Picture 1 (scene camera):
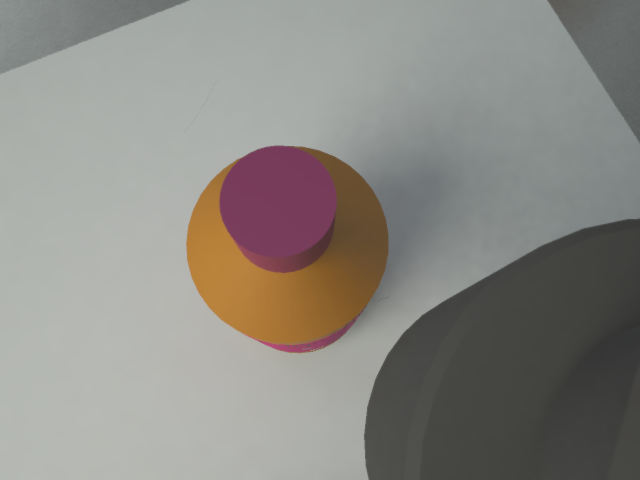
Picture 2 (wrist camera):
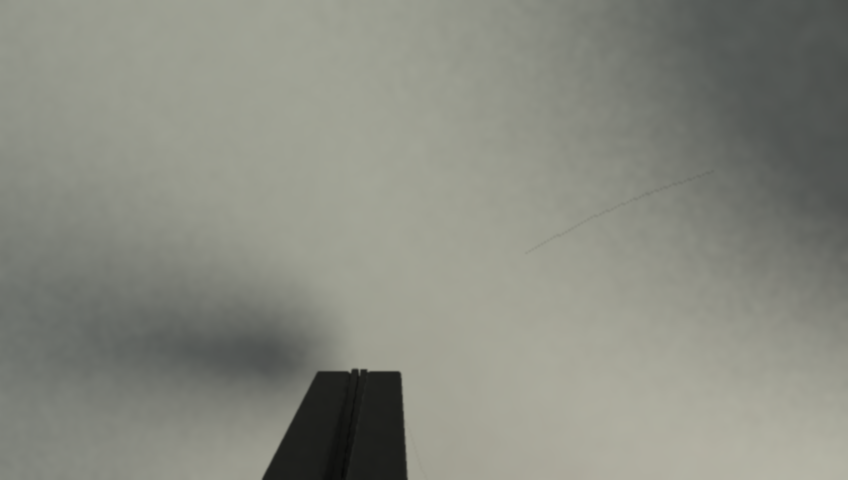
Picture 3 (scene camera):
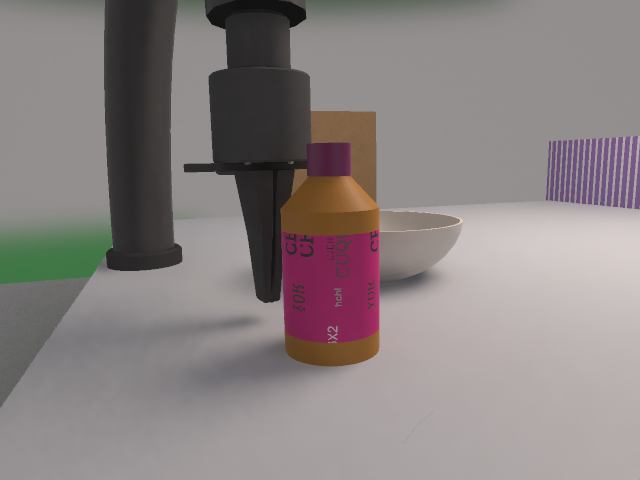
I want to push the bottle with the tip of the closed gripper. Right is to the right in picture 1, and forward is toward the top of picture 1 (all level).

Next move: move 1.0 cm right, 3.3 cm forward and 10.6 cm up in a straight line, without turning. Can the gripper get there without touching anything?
Yes.
